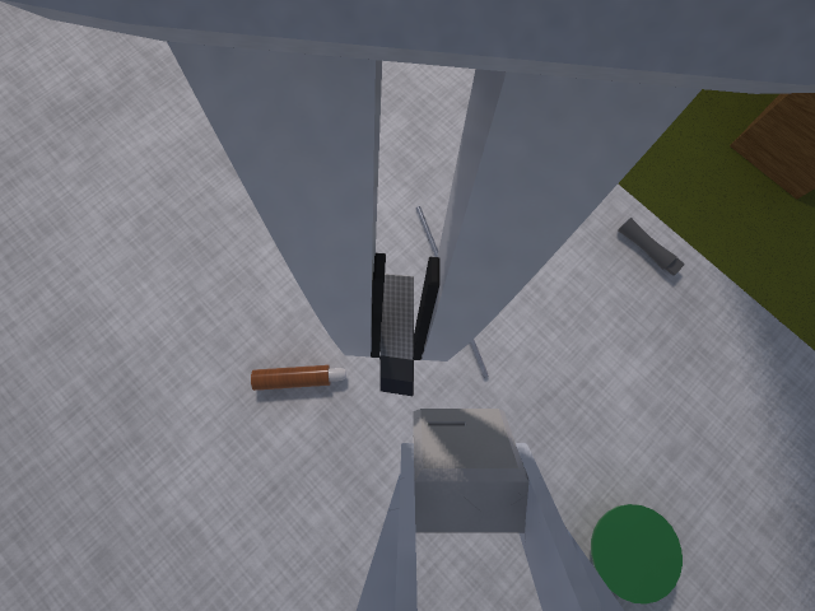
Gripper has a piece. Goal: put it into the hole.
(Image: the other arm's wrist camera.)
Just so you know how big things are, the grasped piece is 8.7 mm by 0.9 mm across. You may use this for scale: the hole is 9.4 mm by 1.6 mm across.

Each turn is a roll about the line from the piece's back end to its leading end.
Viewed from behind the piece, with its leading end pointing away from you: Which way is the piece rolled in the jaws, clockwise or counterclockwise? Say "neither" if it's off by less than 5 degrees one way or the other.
Clockwise
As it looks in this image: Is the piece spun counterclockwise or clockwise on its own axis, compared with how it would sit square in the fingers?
Clockwise
